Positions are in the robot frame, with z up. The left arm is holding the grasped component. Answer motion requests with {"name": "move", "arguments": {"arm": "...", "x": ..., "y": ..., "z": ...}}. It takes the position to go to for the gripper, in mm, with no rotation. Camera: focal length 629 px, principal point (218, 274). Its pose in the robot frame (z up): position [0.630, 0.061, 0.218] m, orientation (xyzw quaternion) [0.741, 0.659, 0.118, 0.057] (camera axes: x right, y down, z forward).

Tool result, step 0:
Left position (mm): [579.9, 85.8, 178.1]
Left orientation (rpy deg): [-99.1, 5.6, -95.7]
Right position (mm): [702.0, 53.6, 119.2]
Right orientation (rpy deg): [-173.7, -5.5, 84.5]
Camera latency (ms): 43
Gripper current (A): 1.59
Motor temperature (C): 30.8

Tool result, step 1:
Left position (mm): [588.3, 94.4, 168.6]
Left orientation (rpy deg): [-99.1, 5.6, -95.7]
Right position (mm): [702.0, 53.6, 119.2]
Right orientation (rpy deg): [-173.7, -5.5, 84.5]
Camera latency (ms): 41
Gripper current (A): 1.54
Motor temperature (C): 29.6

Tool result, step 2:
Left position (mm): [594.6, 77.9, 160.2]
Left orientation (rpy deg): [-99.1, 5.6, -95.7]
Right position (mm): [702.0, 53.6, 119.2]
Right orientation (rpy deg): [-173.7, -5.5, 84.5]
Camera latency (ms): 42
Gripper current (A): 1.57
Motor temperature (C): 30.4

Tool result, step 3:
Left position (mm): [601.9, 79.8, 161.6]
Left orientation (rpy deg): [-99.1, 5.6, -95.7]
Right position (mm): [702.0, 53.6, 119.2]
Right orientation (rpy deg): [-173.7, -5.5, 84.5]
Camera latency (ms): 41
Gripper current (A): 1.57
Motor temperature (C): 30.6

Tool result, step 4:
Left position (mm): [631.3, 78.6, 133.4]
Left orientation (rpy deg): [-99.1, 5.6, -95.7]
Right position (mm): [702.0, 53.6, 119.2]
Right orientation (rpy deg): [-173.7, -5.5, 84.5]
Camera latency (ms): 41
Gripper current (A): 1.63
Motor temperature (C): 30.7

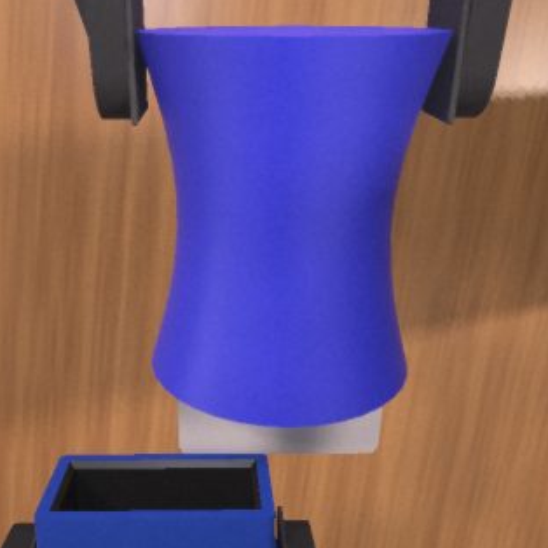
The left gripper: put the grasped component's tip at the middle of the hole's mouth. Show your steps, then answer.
Now at [631.3, 78.6, 133.4]
Move by [7.4, -20.0, -1.4]
x: 631.3 + 7.4 = 638.7
y: 78.6 - 20.0 = 58.6
z: 133.4 - 1.4 = 132.0
Final answer: {"name": "move", "arguments": {"arm": "left", "x": 638.7, "y": 58.6, "z": 132.0}}
